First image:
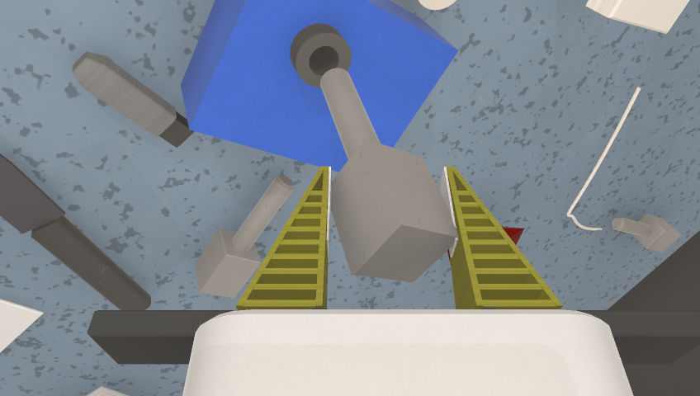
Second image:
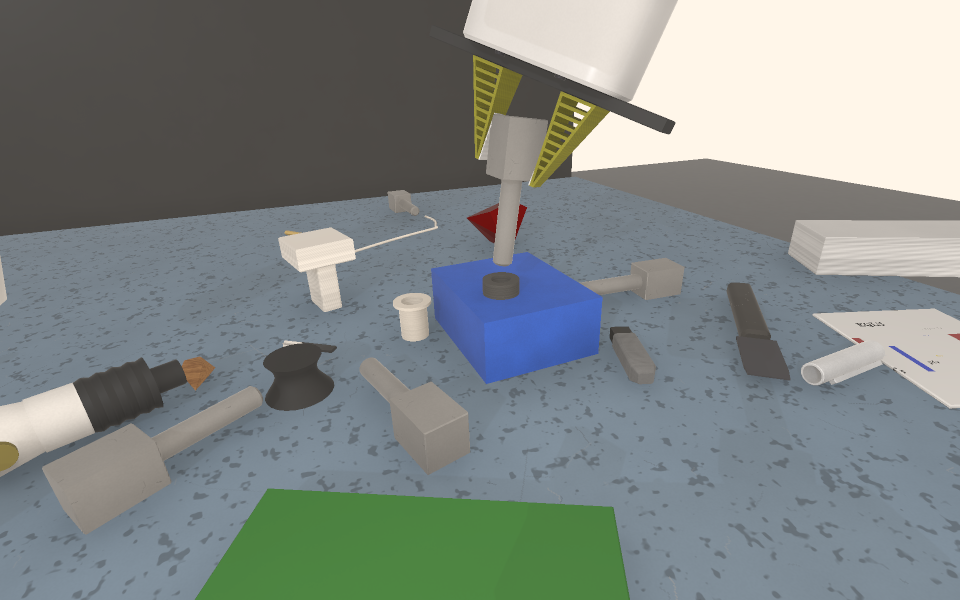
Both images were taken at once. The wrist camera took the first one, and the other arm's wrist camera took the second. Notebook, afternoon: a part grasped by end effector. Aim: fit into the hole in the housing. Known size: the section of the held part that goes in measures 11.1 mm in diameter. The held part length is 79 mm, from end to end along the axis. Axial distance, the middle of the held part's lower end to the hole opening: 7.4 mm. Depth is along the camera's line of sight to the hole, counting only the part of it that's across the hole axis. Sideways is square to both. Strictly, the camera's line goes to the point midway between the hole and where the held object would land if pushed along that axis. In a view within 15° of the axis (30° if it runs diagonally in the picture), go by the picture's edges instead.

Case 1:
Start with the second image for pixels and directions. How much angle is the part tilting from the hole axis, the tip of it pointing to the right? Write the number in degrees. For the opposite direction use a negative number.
-7.4

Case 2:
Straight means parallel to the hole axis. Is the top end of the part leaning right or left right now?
Right

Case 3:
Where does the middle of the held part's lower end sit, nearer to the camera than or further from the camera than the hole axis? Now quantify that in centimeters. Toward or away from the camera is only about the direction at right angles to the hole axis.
0.38 cm further

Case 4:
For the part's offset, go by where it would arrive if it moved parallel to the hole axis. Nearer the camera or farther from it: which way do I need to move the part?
Nearer the camera.

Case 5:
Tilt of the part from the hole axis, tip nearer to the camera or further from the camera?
nearer

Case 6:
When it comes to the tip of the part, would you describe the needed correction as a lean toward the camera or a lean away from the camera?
Away

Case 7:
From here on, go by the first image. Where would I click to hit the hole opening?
(324, 61)

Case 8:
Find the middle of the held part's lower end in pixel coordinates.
(334, 79)

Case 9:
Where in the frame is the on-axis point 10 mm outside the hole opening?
(332, 73)

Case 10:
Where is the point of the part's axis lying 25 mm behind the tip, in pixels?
(352, 123)

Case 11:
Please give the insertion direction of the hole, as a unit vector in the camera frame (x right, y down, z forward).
[-0.33, -0.63, 0.70]

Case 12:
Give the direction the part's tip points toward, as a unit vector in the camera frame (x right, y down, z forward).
[-0.26, -0.73, 0.63]

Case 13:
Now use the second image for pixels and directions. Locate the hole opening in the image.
(500, 278)

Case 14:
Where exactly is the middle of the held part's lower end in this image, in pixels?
(502, 264)

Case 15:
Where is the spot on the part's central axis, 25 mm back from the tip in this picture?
(507, 221)

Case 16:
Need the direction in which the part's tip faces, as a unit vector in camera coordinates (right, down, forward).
[-0.10, 0.93, 0.36]

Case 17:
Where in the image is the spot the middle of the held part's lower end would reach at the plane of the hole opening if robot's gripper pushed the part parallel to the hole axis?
(502, 276)

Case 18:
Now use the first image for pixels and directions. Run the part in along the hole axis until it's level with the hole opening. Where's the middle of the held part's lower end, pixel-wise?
(328, 69)
